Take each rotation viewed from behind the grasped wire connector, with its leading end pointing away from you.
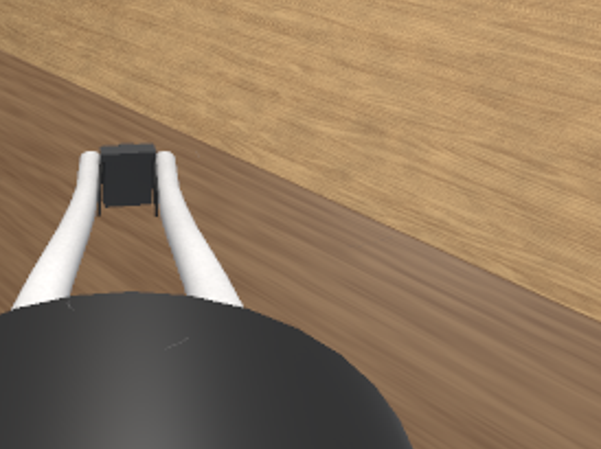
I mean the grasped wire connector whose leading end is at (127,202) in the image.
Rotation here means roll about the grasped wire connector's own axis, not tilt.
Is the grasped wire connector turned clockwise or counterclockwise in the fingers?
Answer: Counterclockwise
